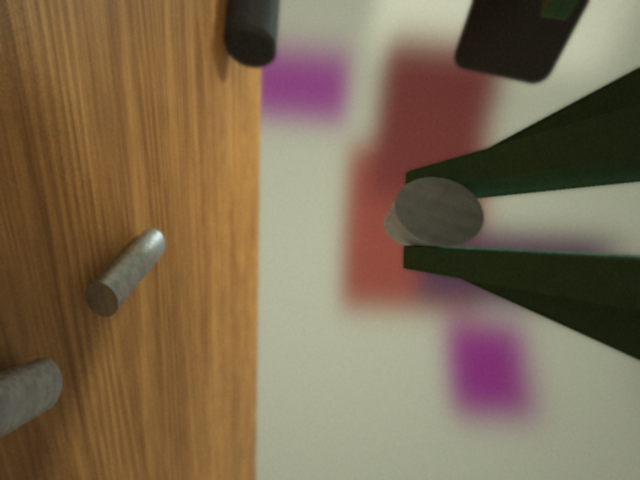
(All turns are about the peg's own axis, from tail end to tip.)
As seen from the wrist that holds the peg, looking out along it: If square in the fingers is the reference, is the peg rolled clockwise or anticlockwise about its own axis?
Clockwise
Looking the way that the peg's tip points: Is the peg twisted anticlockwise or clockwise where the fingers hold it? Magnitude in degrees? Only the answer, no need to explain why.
19.0° clockwise
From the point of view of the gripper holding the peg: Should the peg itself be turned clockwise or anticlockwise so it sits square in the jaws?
Anticlockwise
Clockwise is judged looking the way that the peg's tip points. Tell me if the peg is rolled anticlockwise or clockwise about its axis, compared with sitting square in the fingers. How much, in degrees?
19.0° clockwise
